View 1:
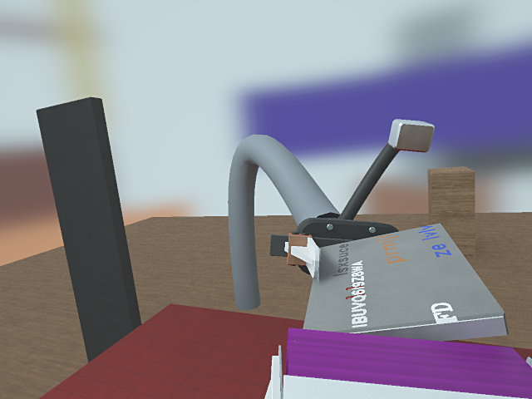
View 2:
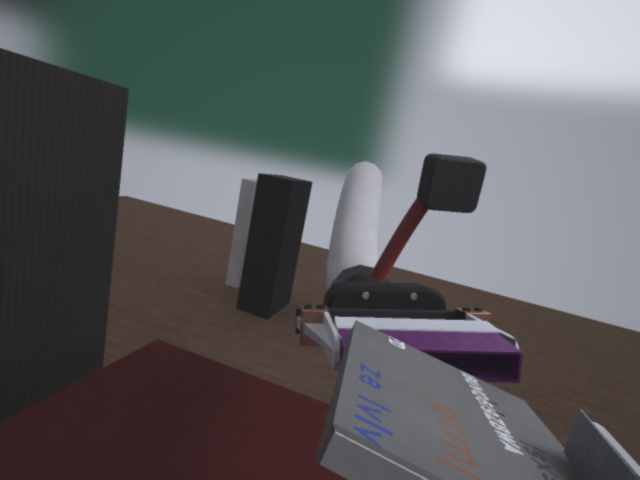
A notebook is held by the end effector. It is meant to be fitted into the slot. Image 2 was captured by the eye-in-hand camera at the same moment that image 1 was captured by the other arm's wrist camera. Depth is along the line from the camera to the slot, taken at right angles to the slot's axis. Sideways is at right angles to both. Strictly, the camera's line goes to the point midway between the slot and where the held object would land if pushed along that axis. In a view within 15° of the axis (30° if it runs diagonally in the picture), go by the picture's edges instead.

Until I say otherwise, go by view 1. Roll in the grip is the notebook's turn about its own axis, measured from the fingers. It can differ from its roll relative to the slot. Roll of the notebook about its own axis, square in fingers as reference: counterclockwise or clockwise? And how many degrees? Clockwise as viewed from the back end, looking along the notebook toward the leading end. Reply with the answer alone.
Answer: Clockwise, 22 degrees

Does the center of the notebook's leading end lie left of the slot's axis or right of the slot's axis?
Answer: Right

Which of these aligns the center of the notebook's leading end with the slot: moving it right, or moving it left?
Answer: Left

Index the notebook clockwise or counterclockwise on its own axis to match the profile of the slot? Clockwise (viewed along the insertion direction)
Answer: Counterclockwise

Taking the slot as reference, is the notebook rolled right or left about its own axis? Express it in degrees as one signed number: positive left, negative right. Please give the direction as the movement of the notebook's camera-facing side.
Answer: 22

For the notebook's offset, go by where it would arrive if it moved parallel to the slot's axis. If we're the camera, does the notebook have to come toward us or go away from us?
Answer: away from us

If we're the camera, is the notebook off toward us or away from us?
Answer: toward us

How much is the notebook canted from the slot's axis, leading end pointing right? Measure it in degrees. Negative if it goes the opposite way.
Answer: -11

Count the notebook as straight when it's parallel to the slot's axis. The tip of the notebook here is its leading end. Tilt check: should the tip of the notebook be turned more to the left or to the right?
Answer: right
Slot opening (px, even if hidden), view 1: (395, 354)
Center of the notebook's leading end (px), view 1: (396, 337)
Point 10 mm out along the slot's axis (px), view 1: (387, 337)
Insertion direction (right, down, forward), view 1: [-0.07, 0.24, -0.97]
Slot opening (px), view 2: (432, 365)
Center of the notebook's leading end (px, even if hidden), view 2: (432, 367)
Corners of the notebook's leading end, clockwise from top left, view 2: (356, 321), (520, 400), (512, 416), (348, 337)
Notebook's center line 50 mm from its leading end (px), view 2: (454, 425)
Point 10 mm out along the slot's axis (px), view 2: (439, 375)
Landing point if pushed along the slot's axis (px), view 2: (427, 360)
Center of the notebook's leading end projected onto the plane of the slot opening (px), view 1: (402, 349)
